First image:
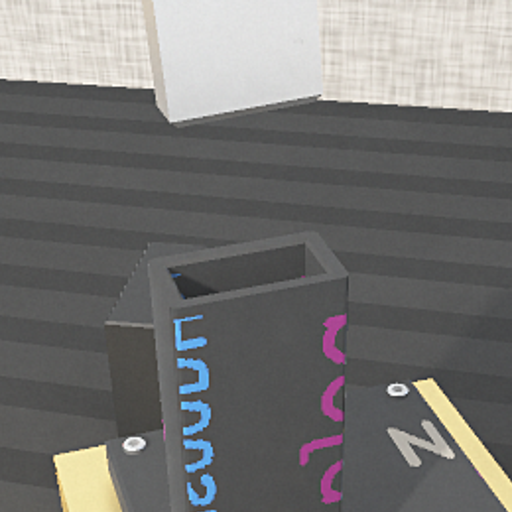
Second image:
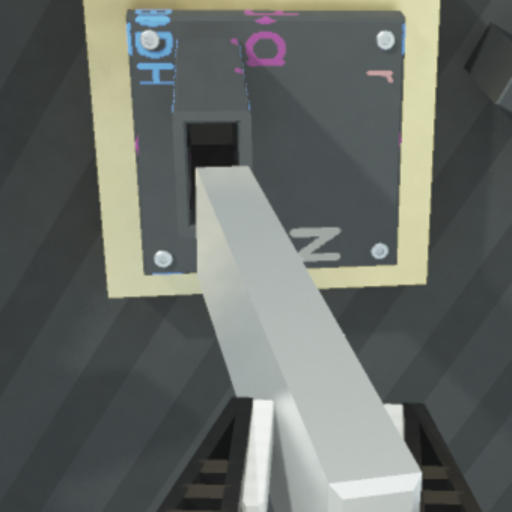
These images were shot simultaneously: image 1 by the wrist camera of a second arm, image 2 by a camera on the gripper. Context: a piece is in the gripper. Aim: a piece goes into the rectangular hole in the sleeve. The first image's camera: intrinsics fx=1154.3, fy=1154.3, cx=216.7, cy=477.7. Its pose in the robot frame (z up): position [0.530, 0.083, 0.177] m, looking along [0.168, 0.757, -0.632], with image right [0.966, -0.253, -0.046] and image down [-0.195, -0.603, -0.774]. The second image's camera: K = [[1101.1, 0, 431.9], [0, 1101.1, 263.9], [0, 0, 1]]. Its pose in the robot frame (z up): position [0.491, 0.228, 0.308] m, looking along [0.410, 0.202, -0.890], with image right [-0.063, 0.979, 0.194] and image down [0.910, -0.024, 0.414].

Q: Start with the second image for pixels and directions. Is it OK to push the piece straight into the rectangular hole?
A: Not yet. Swing the piece's rear end 7 degrees to the left and 2 degrees further from the camera, pivoting on its tip. Move the piece 0.9 mm to the left. Then push it straight in.
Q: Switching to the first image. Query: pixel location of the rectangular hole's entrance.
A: (246,267)
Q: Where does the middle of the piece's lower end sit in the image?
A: (239,108)
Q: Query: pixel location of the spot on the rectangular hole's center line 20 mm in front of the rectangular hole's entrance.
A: (242,138)
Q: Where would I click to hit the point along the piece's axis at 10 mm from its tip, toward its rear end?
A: (231,31)
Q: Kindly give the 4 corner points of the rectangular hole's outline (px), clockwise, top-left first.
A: (167,264), (305,240), (328,271), (183,297)
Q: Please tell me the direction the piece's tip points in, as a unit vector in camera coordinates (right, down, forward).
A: [0.12, 0.83, 0.54]
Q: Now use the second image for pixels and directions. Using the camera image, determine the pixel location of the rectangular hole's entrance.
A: (214,175)
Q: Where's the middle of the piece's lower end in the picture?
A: (221,220)
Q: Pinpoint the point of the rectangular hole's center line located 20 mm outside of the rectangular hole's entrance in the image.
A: (216,212)
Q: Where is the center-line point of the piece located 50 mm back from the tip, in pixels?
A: (271,334)
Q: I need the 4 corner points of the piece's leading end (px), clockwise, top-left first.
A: (201,171), (241,170), (240,266), (202,268)
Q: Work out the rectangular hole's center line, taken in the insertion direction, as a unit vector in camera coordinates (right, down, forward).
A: [-0.19, -0.41, 0.89]
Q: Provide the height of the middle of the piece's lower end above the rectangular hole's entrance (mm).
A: 24.0 mm
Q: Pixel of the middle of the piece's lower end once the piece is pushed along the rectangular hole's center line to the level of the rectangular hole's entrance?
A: (218,175)
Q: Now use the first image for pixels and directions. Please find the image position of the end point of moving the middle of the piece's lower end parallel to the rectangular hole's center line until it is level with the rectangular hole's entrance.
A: (244,264)
